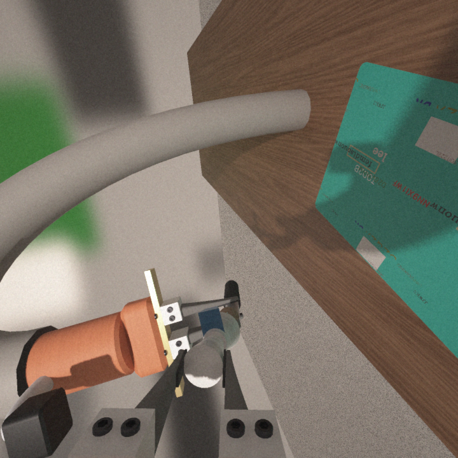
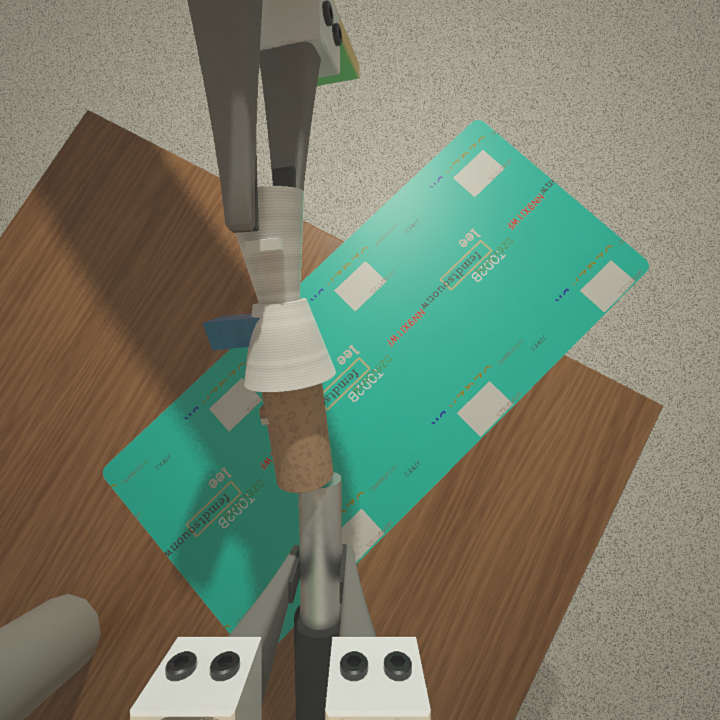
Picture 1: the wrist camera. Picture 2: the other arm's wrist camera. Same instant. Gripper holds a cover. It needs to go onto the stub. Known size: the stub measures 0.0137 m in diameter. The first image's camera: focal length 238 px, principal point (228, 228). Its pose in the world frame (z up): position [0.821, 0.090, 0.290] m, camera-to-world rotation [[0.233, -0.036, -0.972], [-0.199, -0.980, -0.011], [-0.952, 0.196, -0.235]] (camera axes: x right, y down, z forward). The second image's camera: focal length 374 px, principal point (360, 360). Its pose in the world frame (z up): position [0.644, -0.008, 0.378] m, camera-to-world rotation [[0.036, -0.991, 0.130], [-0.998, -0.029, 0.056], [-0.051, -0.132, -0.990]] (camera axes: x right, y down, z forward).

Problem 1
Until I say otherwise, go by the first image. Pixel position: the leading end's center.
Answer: (228, 317)
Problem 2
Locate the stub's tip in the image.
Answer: (232, 321)
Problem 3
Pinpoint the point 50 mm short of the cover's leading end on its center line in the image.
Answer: (216, 340)
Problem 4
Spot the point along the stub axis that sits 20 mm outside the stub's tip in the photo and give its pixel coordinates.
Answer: (232, 330)
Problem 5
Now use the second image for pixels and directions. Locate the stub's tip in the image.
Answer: (319, 478)
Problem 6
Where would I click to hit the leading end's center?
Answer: (305, 477)
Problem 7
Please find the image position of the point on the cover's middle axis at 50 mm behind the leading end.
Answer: (282, 319)
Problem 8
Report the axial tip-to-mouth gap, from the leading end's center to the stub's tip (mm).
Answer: 2 mm
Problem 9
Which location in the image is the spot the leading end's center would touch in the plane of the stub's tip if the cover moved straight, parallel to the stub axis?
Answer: (305, 481)
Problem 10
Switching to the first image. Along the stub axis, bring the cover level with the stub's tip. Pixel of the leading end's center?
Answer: (228, 316)
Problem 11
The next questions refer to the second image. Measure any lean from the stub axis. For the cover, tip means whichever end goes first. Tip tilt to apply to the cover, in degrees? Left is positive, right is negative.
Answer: +6°
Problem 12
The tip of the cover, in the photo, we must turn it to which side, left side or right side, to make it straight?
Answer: left
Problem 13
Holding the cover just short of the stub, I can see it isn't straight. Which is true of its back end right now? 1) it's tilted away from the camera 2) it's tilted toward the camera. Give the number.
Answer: 2
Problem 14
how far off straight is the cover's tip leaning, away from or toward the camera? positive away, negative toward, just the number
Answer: +7°
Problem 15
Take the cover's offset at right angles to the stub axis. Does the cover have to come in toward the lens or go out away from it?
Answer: out
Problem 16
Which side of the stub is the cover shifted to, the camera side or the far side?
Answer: The camera side, 2 mm.
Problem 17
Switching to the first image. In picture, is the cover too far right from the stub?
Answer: No
